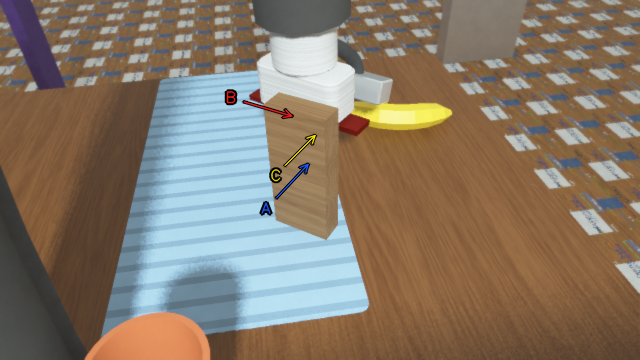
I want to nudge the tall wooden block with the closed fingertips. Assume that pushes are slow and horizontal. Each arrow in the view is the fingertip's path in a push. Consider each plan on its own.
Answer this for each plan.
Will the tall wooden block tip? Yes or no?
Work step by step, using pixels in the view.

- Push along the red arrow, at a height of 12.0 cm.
Center of mass: (303, 170)
Path: (243, 101) to (291, 115)
The push is 12.0 cm up, and the edge of the base is 2.8 cm past the center of mass.
Tipping takes table friction over about 0.2, and most tables have more.
Answer: Yes

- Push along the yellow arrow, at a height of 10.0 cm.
Center of mass: (303, 170)
Path: (284, 165) to (315, 135)
The push is 10.0 cm up, and the edge of the base is 1.3 cm past the center of mass.
Tipping takes table friction over about 0.1, and most tables have more.
Answer: Yes
